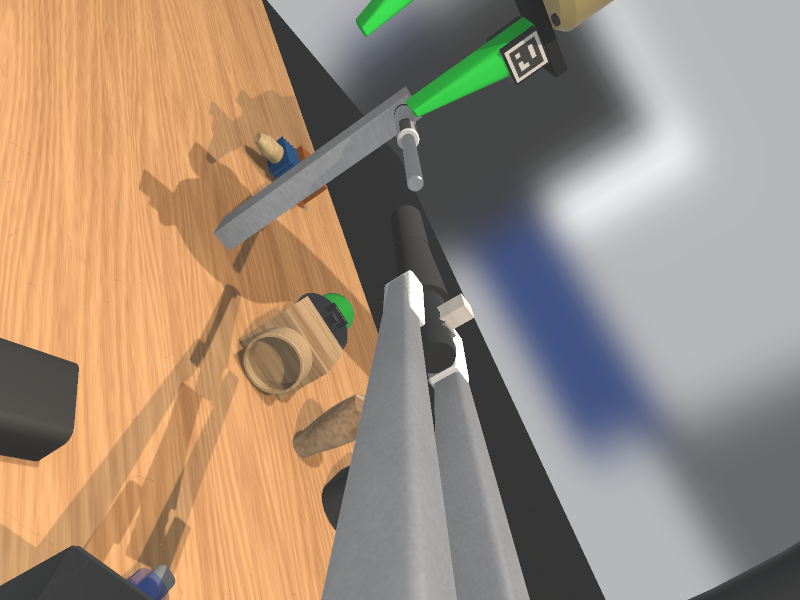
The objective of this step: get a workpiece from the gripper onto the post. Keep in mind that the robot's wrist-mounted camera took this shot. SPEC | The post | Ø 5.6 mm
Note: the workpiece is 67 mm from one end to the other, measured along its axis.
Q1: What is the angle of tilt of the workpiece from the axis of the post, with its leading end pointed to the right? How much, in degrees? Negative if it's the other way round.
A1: -3

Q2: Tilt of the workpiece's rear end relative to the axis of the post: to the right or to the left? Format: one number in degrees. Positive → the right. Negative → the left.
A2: 3

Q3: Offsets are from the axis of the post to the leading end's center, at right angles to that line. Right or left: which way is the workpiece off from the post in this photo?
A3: It's off to the left.

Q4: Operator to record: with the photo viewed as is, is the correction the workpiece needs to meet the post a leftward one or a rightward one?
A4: Rightward

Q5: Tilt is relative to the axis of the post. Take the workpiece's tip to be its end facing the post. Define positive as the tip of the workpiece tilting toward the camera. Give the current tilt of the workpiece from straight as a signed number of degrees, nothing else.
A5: 6

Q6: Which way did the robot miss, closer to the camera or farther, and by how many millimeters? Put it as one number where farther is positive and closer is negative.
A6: +7 mm

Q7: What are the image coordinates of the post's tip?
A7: (415, 184)

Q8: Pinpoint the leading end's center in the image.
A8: (405, 218)

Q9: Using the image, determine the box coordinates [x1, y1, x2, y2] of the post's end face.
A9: [408, 177, 422, 190]

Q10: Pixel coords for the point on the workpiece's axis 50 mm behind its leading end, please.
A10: (425, 312)

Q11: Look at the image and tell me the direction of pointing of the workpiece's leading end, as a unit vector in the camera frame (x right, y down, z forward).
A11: [-0.09, -0.59, 0.80]

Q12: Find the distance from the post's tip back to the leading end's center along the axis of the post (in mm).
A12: 11 mm

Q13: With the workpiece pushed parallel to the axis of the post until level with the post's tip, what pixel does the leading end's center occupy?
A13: (404, 206)

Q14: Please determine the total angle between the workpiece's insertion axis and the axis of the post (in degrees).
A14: 6°

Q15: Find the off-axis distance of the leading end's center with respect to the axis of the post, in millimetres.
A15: 9 mm
